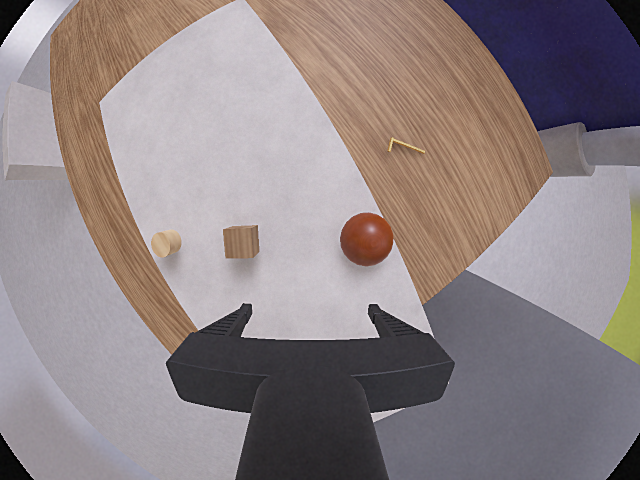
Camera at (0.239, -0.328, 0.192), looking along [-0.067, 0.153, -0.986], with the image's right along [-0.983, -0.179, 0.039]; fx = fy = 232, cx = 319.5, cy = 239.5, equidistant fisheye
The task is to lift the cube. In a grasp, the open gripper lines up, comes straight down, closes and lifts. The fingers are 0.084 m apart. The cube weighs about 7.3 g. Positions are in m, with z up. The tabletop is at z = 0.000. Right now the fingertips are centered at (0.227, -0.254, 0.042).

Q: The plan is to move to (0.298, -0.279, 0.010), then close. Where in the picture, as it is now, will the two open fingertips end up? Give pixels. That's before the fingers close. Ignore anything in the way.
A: (188, 249) and (281, 250)

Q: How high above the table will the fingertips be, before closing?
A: 0.010 m

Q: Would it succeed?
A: Yes

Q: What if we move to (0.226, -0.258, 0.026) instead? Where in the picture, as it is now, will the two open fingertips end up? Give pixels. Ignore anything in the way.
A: (258, 295) and (365, 295)

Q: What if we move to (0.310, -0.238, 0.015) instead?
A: (174, 290) and (259, 297)

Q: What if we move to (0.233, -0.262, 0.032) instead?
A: (249, 291) and (360, 293)
